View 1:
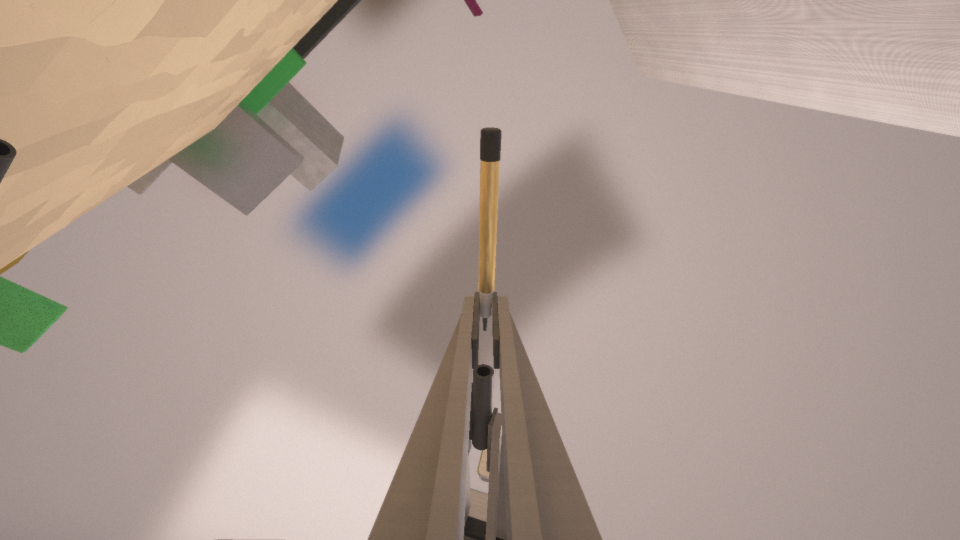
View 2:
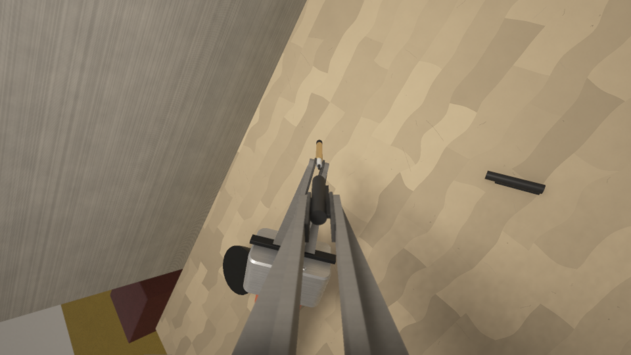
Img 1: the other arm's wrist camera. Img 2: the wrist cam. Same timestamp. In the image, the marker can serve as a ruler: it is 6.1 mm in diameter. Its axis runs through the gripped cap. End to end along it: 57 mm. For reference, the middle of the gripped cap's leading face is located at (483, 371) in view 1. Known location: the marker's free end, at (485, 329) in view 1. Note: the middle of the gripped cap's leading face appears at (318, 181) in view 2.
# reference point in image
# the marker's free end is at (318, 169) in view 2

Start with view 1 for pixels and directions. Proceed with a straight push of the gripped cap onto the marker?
Yes. It's lined up and straight, so slide it straight on.
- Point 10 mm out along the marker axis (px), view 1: (484, 345)
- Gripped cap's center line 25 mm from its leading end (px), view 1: (482, 404)
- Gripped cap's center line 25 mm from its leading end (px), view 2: (318, 194)
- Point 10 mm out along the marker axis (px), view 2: (318, 173)
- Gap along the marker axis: 26.8 mm
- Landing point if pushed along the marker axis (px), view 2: (319, 169)
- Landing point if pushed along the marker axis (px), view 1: (484, 330)
